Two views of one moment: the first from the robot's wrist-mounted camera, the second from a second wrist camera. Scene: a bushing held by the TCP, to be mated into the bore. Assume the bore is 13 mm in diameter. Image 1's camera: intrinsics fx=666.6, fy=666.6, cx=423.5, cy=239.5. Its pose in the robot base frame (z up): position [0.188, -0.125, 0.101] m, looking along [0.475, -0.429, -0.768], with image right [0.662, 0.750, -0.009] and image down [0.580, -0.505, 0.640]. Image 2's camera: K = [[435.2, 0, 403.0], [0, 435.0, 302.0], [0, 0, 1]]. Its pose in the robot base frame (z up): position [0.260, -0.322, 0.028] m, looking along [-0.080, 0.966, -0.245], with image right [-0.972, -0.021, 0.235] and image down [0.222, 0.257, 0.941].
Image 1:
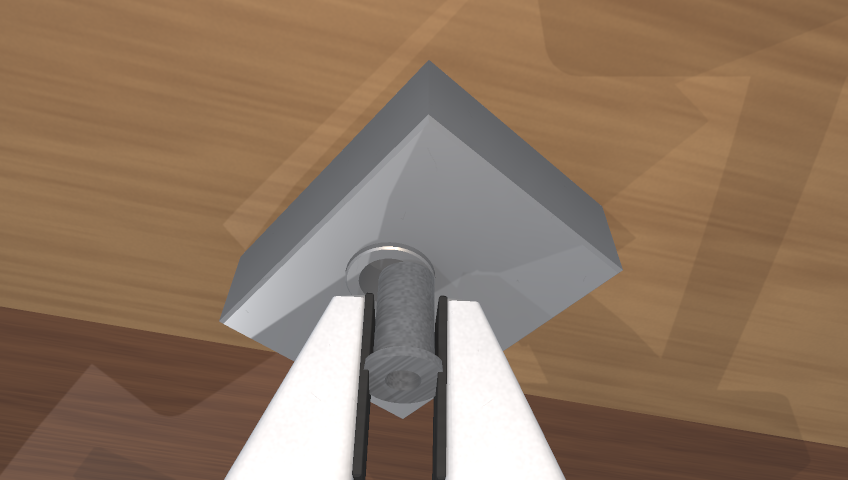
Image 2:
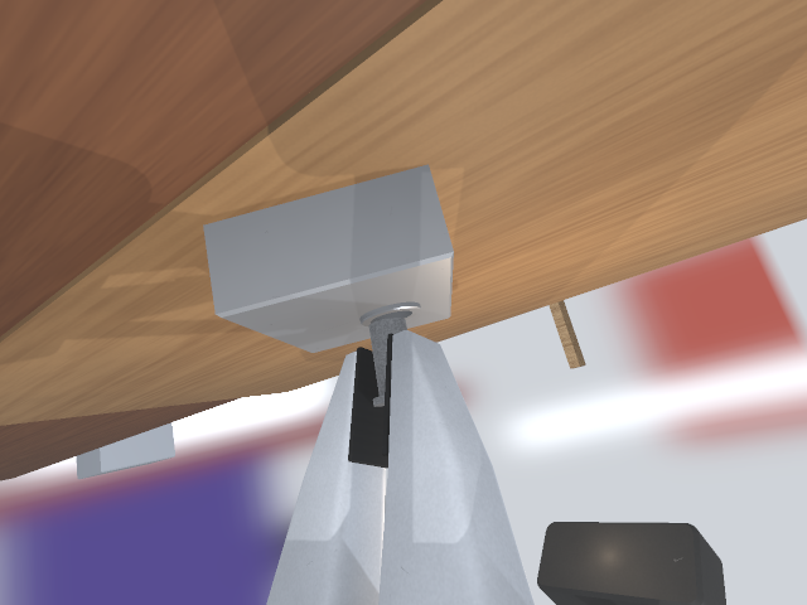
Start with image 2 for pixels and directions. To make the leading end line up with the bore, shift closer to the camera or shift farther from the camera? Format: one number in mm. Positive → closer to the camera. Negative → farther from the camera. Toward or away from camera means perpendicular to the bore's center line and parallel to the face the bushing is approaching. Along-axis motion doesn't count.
3.2
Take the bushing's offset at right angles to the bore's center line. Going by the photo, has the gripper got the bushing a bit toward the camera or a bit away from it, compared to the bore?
A bit away from the camera, 3.2 mm.
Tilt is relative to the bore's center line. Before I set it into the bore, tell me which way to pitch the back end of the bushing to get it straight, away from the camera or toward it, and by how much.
Away from the camera by 4°
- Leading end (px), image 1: [406, 280]
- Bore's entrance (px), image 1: [390, 282]
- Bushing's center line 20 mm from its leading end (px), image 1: [403, 361]
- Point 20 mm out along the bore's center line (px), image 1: [384, 356]
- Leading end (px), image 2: [387, 323]
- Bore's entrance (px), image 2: [391, 317]
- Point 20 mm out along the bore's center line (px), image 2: [407, 383]
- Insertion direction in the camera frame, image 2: [-0.24, -0.94, 0.24]
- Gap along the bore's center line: 0.7 mm
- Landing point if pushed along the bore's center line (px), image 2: [386, 321]
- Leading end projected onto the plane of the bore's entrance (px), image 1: [406, 278]
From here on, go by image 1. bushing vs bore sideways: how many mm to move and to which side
3.4 mm, left
